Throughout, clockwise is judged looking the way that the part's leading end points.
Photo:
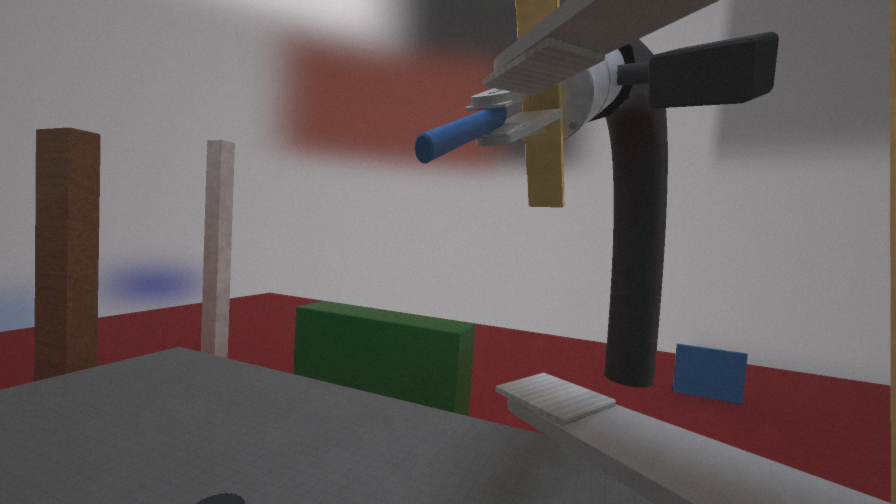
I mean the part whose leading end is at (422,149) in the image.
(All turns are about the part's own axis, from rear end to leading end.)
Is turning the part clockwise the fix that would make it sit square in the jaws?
Yes

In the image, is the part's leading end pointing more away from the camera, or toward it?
Toward
